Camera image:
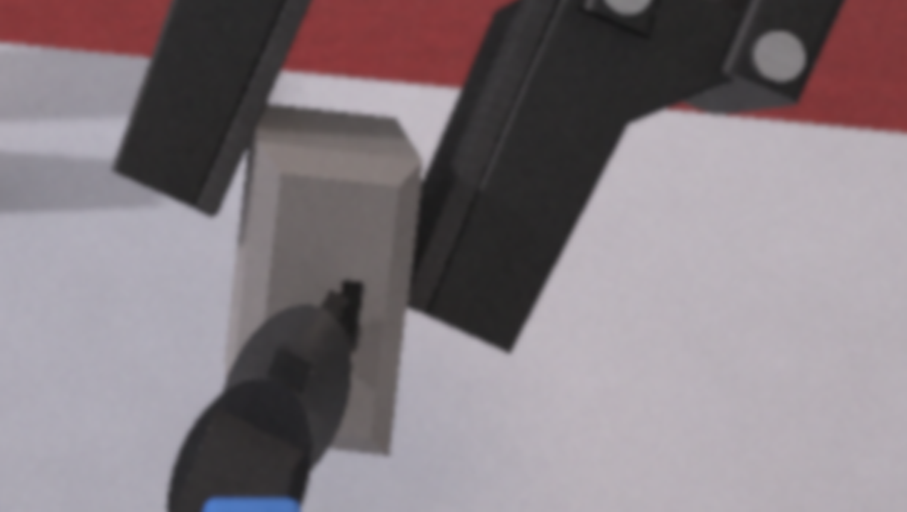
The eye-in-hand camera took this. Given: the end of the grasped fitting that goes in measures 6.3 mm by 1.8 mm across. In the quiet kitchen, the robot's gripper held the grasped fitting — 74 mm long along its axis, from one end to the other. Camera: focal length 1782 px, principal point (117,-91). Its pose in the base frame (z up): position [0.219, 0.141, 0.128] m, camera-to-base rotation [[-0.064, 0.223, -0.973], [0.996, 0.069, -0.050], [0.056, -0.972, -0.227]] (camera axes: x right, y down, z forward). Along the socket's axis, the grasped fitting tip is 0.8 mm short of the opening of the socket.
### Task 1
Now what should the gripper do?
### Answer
Tilt the grasped fitting's tail end 18 degrees right and 5 degrees to the near side, pivoting on its tip. Twist it 16 degrees counterclockwise, as seen from its tail end. Shift the grasped fitting 2 mm right and 1 mm to the far side. Then slide it straight in.
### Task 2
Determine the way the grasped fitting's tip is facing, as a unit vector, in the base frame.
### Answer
[-0.96, 0.27, 0.00]
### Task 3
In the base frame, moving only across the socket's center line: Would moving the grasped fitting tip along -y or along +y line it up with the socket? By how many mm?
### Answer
+y, 2 mm
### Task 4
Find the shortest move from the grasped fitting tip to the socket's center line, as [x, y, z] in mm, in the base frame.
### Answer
[0.0, 1.8, -0.1]
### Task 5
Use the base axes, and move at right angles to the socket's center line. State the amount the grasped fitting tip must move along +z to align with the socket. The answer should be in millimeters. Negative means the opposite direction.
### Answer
0
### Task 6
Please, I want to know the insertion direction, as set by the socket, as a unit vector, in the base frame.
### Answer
[-0.98, 0.00, -0.18]
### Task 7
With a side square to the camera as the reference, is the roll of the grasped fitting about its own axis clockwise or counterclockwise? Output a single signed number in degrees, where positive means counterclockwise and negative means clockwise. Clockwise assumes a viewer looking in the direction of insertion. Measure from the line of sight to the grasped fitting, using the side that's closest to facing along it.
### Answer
+5
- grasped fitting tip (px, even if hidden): (330,316)
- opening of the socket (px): (349,316)
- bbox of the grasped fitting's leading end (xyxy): [313, 289, 347, 342]
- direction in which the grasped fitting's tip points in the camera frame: [0.33, -0.20, 0.92]
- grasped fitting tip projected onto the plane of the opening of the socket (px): (329,313)
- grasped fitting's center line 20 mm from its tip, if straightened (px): (346,386)
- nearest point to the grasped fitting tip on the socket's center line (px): (350,319)
